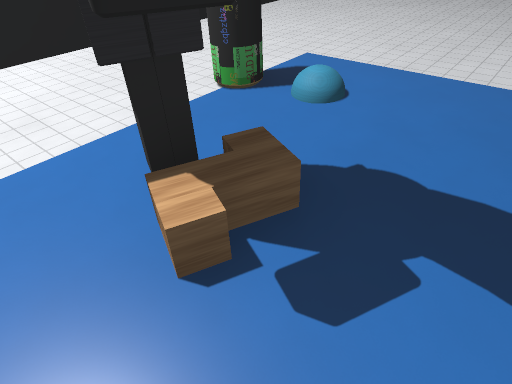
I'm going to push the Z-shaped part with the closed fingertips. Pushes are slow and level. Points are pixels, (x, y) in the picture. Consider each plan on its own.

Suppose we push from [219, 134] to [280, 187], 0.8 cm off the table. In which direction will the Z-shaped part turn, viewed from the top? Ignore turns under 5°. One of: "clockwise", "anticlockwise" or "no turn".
clockwise

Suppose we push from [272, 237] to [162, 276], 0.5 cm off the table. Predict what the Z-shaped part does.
It slides, and turns clockwise by about 40° (seen from above).

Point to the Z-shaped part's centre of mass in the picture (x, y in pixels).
[226, 191]
